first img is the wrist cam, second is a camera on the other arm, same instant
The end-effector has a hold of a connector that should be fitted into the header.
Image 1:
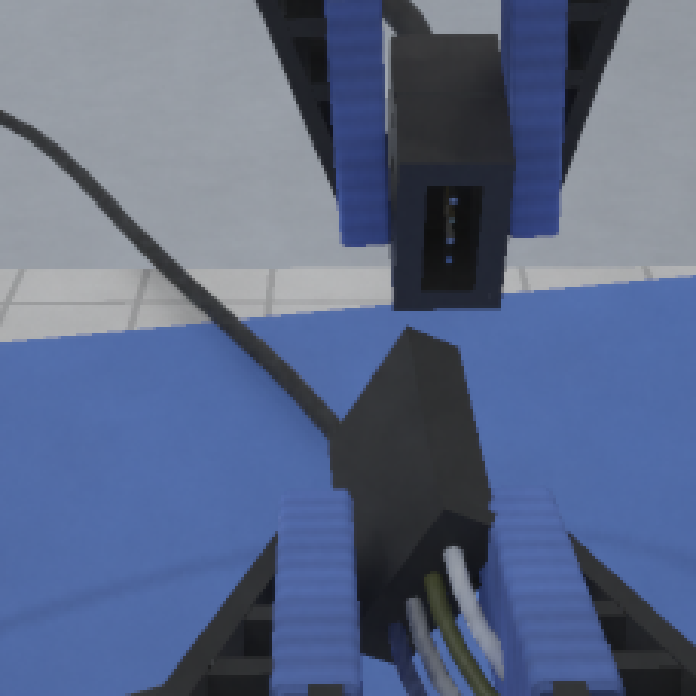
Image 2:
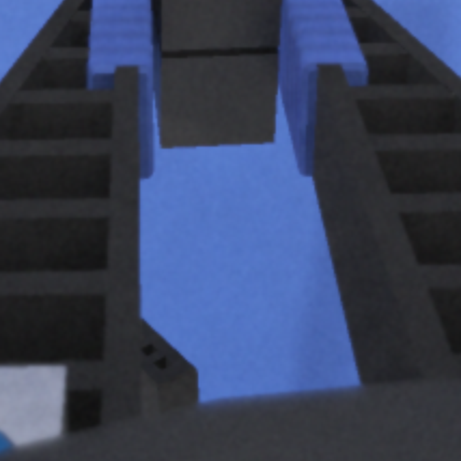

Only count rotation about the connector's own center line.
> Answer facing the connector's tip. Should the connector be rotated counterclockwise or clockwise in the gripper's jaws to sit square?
Clockwise

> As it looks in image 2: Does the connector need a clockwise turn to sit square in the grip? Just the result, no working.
Yes

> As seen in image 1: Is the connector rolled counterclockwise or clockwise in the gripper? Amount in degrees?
Clockwise, 28.7 degrees

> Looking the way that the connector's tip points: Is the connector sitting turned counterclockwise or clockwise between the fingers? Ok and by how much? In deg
Clockwise, 28.7 degrees
